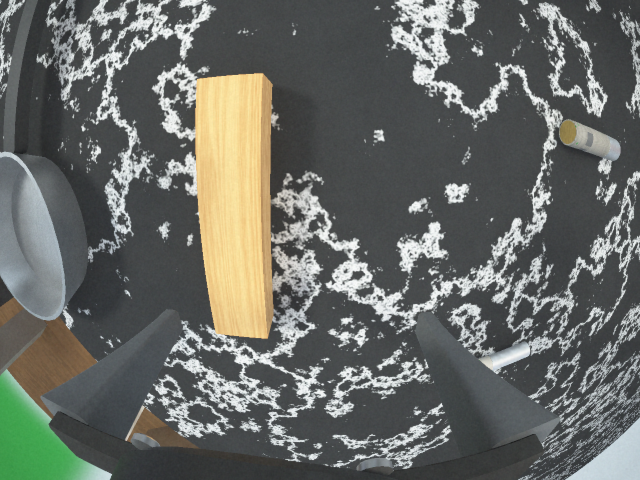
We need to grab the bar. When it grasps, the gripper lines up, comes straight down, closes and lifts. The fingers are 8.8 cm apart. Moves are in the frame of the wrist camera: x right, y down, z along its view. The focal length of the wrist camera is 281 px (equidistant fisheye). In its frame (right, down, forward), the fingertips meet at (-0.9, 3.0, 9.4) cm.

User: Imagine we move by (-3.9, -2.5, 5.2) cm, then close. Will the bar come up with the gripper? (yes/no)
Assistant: yes

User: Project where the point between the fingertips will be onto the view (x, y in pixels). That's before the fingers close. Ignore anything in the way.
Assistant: (230, 249)
